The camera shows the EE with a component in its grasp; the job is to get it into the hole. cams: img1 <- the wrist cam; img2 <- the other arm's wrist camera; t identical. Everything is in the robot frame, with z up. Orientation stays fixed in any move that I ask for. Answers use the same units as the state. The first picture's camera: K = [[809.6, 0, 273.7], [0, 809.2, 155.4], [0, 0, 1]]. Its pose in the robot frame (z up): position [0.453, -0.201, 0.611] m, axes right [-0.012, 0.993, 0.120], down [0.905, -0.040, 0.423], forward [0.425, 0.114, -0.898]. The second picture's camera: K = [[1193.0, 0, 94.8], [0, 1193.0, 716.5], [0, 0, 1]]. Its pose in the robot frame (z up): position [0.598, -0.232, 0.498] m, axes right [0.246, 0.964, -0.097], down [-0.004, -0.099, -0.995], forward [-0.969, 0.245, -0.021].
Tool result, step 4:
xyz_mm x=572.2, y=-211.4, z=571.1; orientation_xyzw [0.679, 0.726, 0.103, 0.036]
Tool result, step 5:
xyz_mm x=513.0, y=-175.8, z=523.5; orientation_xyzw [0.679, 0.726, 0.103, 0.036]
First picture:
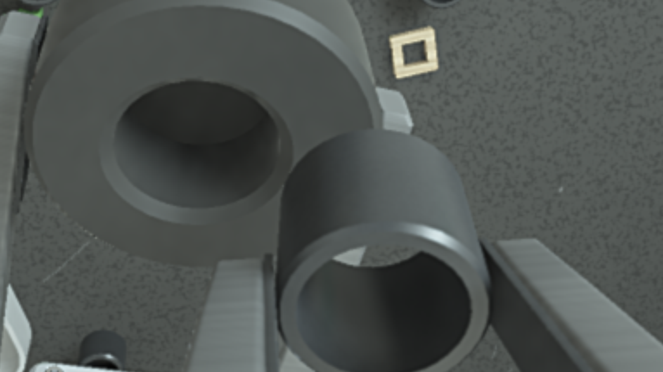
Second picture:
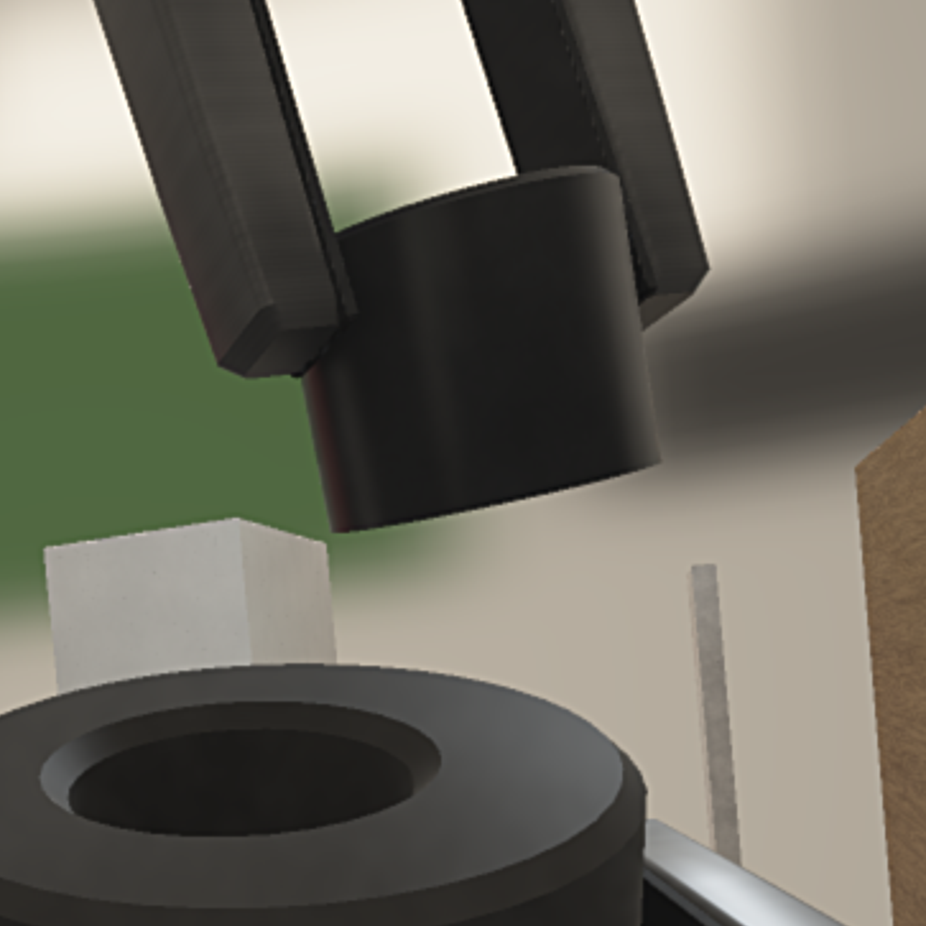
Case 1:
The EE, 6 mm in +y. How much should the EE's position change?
x=0.0, y=6.0, z=0.0
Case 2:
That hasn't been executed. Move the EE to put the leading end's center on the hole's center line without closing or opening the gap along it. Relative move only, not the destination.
x=4.2, y=-25.4, z=-2.8
